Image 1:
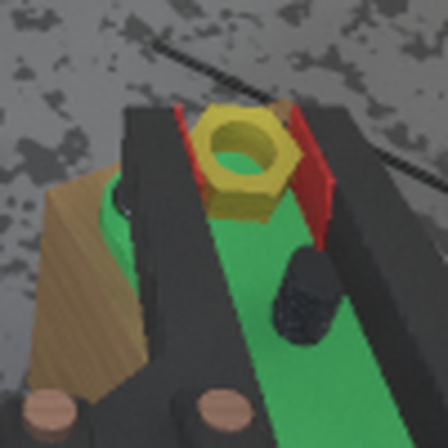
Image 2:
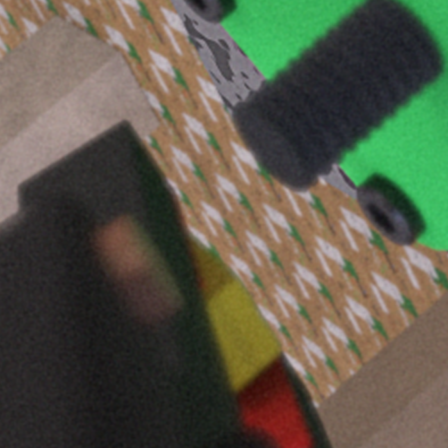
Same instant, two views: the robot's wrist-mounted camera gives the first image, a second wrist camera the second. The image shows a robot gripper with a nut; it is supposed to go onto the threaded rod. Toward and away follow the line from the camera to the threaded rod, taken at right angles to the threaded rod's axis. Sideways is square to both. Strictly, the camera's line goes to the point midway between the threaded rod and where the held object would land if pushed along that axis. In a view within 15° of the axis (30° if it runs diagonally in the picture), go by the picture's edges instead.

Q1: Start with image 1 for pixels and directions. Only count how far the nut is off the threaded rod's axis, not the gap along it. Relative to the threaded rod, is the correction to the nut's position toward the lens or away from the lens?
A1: Toward the lens
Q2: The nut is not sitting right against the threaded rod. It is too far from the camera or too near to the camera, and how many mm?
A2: Too far from the camera, by 3.9 mm.
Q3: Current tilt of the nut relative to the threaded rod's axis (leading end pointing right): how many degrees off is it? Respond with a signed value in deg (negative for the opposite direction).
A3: 0
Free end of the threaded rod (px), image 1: (320, 269)
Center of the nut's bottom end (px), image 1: (234, 178)
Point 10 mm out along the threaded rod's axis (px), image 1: (338, 227)
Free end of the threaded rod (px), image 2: (268, 150)
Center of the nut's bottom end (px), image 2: (218, 285)
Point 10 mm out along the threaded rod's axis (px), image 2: (160, 241)
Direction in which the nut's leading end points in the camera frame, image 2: [0.76, -0.62, 0.20]
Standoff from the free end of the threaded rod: 6.0 mm
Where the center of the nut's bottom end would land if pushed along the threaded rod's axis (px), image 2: (275, 236)
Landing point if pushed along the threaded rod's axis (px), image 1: (226, 204)
